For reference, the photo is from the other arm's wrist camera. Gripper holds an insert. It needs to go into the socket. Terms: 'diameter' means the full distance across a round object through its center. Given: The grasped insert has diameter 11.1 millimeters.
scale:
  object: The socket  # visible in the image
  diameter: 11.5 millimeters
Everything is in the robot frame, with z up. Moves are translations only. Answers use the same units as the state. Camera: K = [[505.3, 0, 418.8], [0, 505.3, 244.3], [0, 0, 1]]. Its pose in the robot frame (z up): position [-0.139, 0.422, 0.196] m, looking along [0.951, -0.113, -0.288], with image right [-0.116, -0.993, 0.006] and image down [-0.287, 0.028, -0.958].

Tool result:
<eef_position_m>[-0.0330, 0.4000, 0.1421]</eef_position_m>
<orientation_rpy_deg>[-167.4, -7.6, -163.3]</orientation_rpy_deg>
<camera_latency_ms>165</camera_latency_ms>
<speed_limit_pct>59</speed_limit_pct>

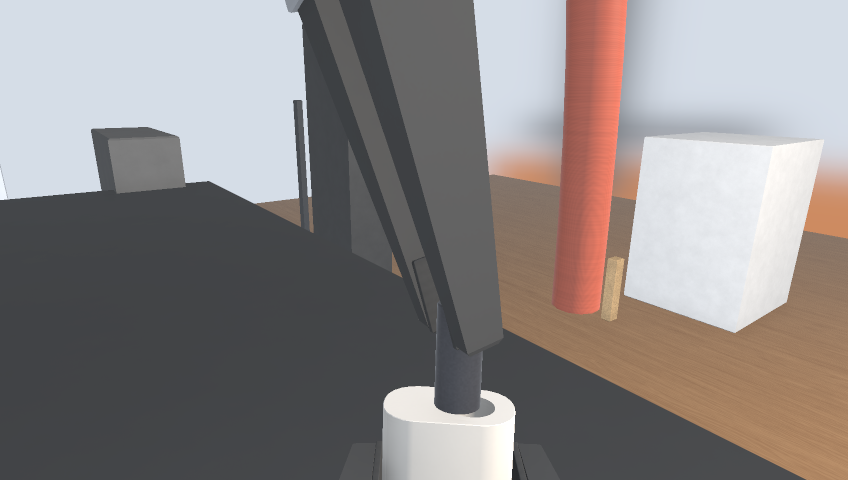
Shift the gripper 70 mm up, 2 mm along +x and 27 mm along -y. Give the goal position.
[-0.0310, 0.3730, 0.2121]

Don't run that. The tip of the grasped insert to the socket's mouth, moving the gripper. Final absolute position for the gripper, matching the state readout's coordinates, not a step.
[-0.0324, 0.3963, 0.1407]
